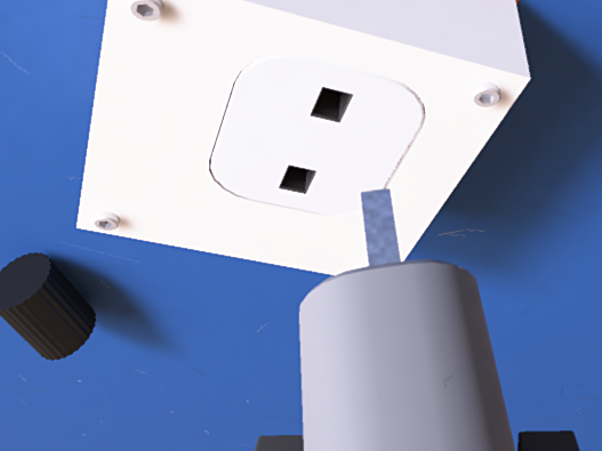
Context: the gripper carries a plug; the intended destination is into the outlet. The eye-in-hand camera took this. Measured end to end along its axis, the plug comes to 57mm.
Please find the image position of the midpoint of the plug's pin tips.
(378, 242)
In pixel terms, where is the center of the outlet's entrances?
(313, 144)
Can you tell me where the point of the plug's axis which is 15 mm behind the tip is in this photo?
(392, 345)
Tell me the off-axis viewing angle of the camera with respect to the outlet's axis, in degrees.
51
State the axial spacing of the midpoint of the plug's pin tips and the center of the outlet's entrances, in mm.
24
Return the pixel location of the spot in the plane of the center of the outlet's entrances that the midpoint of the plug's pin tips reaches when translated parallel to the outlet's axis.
(381, 118)
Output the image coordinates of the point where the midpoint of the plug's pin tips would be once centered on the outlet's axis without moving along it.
(299, 267)
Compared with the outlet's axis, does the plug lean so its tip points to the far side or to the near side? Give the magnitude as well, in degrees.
1° to the near side
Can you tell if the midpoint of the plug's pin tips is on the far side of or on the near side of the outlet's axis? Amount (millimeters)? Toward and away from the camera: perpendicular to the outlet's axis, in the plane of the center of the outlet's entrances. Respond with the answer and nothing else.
8 mm to the near side
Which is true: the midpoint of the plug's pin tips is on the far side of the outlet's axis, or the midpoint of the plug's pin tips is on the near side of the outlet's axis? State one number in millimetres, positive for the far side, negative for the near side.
-8
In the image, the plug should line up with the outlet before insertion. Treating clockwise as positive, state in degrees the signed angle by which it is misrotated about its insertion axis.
-21°
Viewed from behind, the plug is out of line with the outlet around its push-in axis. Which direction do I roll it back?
Clockwise
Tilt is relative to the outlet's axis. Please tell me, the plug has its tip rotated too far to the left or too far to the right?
Too far to the left.
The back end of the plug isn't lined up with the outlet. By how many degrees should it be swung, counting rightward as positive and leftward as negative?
-8°
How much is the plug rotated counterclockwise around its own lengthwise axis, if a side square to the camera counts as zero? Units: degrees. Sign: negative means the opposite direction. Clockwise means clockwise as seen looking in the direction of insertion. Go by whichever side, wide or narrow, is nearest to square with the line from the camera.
-2
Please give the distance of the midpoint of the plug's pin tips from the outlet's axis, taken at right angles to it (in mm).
14
